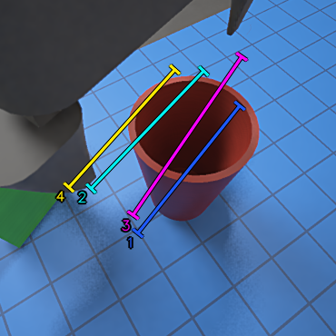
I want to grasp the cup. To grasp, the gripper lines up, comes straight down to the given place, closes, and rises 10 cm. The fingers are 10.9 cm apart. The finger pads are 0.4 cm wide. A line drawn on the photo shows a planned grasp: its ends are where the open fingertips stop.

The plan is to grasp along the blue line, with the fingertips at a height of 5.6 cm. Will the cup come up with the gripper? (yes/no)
yes
